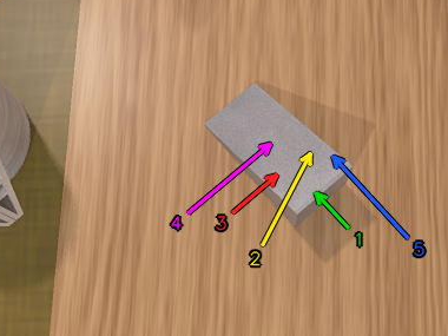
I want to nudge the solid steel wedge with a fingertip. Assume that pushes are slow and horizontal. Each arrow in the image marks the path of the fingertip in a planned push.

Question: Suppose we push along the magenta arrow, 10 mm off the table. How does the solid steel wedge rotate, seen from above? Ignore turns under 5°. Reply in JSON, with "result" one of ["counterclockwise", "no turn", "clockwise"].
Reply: {"result": "clockwise"}
